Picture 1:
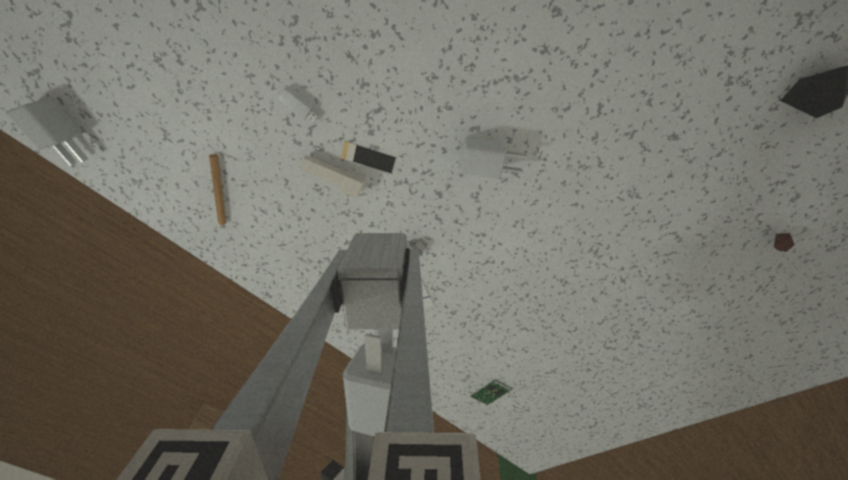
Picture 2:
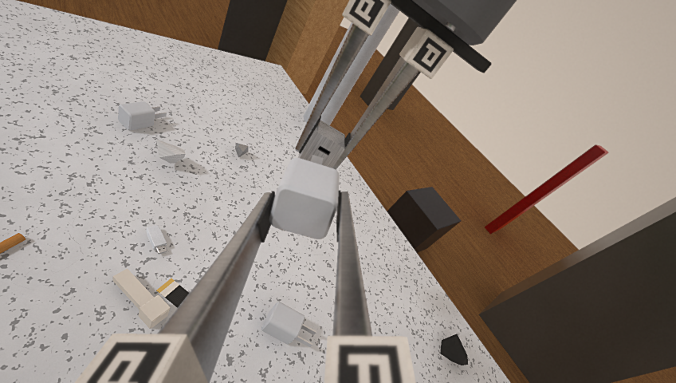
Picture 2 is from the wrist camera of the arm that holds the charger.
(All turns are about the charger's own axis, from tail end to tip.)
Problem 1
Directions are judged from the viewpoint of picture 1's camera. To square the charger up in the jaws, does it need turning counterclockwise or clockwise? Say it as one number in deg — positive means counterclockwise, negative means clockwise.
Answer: -20

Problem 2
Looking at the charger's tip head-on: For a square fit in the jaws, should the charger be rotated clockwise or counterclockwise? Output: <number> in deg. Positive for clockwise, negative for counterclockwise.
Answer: 20

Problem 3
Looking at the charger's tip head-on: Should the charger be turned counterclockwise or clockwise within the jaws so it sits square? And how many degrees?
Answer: Clockwise, 20°
